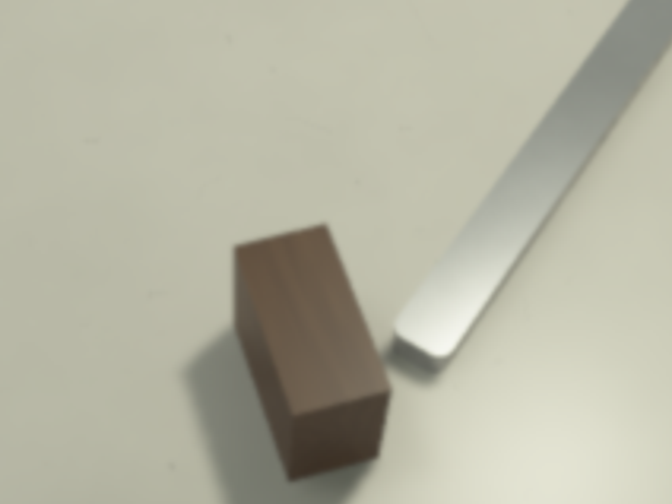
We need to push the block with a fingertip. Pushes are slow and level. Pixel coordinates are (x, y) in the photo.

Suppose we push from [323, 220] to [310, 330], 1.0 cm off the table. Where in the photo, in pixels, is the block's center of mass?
[307, 354]

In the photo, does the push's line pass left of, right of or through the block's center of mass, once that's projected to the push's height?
Through it

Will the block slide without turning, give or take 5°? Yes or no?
Yes
